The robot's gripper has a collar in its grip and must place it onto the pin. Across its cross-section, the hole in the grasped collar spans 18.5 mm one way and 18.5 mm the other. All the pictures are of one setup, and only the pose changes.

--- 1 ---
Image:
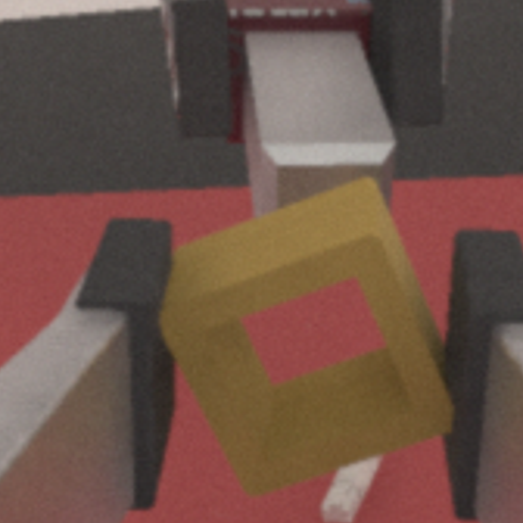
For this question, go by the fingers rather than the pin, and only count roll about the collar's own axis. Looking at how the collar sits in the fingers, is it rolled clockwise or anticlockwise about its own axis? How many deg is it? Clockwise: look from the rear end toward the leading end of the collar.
24° anticlockwise

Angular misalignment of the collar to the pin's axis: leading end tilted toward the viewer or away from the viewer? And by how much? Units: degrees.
7° away

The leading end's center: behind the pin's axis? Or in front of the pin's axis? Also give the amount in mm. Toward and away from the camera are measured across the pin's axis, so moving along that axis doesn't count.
4.5 mm behind
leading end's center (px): (311, 302)

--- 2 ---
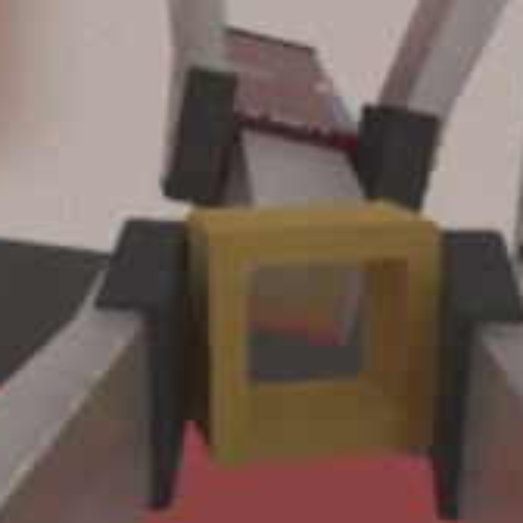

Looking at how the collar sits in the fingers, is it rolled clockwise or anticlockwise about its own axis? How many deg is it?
2° anticlockwise

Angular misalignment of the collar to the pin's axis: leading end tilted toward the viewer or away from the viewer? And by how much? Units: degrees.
7° away

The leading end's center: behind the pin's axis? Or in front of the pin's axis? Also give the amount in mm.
1.1 mm in front
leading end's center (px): (292, 310)

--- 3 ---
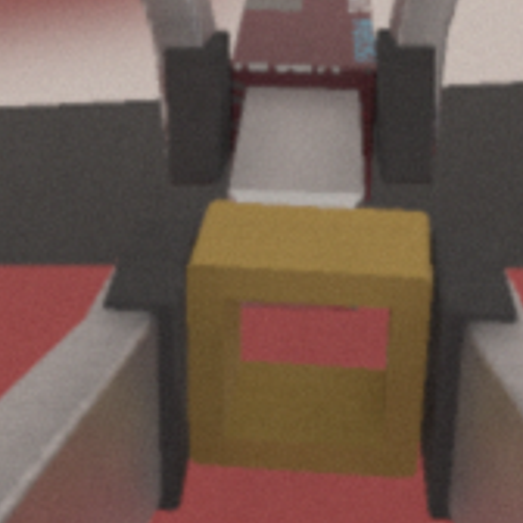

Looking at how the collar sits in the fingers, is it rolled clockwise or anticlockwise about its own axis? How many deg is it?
0°

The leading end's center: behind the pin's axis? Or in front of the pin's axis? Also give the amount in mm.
0.5 mm behind
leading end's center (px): (315, 301)

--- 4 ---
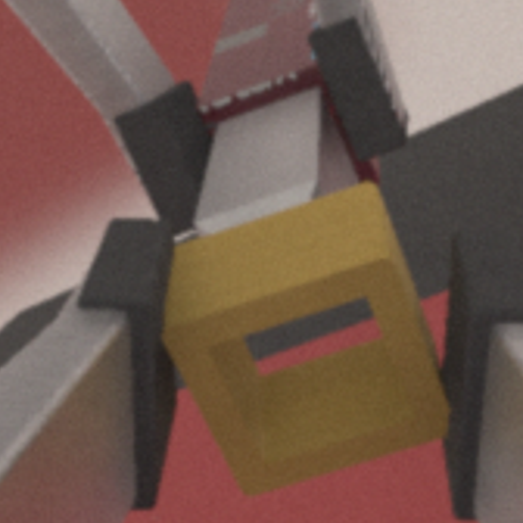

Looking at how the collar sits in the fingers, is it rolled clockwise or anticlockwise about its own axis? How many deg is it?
21° anticlockwise

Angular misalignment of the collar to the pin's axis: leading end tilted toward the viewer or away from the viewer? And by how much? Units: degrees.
7° toward

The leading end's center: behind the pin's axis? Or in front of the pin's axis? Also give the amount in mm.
0.9 mm in front
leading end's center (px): (305, 299)

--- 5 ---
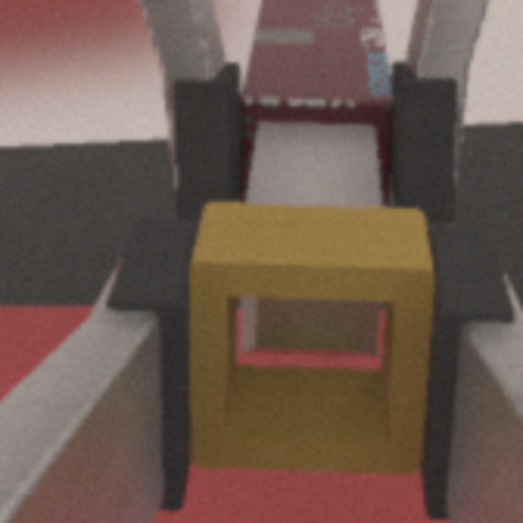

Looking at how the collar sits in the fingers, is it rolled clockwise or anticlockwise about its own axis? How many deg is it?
0°

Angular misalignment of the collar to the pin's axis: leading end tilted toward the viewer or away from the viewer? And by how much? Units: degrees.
0°

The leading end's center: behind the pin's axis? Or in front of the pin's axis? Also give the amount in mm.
0.0 mm
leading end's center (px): (310, 302)
